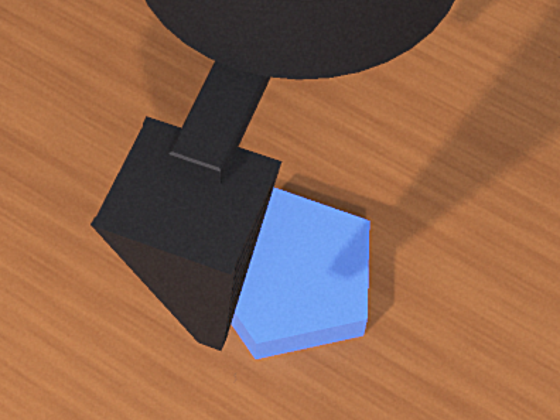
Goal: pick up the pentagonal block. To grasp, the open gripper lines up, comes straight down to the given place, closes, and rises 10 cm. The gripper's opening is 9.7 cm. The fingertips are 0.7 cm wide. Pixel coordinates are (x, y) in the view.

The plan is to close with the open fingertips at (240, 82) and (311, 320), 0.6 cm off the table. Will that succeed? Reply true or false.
false
